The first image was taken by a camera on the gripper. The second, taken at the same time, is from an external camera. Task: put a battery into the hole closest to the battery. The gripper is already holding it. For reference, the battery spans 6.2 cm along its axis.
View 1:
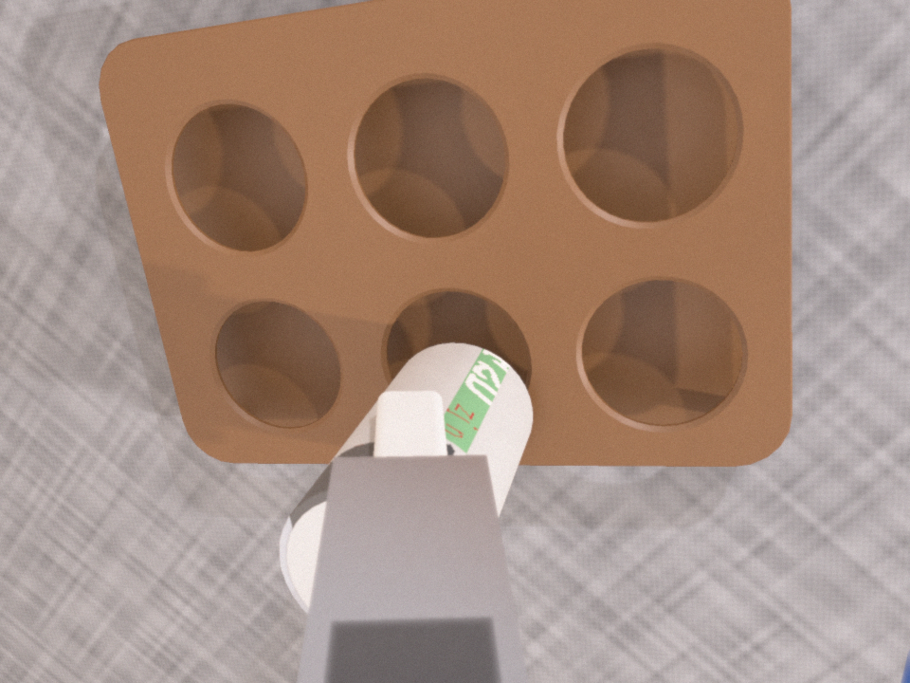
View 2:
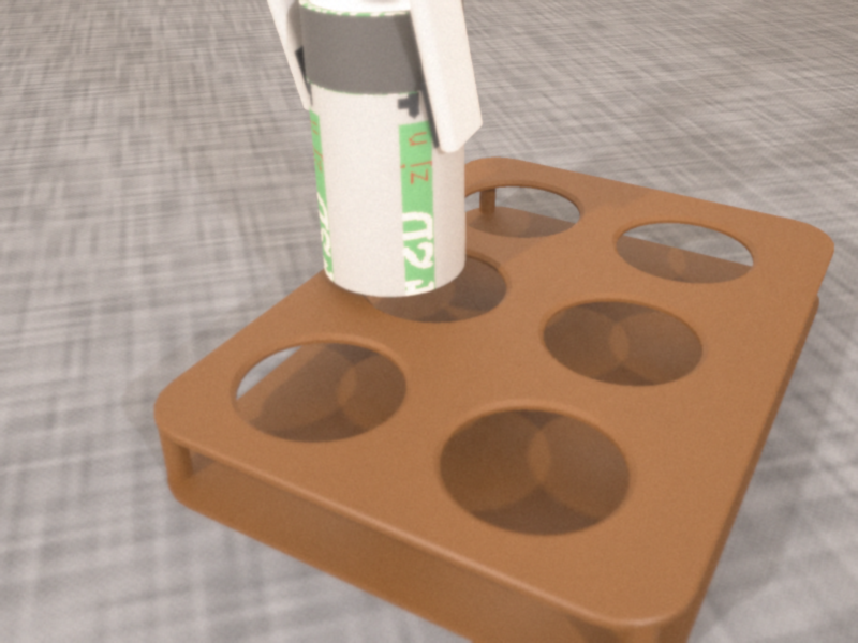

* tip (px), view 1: (461, 409)
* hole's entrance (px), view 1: (454, 362)
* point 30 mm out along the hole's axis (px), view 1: (415, 419)
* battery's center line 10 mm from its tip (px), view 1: (450, 429)
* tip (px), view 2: (394, 262)
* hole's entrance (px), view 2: (435, 281)
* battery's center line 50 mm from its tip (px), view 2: (384, 48)
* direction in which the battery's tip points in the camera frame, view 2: [0.02, 0.85, 0.53]
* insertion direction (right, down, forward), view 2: [0.00, 0.84, 0.55]
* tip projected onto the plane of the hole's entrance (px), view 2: (395, 272)
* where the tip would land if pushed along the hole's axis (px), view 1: (464, 404)
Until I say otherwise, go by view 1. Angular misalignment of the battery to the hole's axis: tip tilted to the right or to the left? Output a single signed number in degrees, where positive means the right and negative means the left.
0
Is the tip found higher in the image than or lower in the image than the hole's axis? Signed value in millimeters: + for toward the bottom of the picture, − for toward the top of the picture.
+10.2
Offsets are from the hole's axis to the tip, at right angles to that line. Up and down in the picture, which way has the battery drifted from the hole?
Down
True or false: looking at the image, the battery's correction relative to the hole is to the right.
False
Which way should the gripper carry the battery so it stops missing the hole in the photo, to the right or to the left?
It should carry it to the left.
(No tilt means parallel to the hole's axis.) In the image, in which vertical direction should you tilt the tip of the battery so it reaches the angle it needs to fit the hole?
Down
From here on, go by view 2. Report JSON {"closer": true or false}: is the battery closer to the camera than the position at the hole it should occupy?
{"closer": false}
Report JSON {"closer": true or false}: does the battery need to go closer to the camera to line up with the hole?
{"closer": true}
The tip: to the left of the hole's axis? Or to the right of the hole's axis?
left
